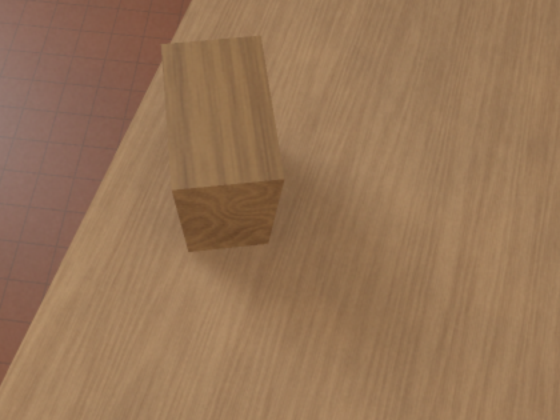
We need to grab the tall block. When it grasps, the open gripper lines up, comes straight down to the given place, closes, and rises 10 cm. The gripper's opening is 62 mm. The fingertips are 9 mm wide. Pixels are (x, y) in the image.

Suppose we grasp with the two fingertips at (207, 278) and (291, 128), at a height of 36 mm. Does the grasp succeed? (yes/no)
no
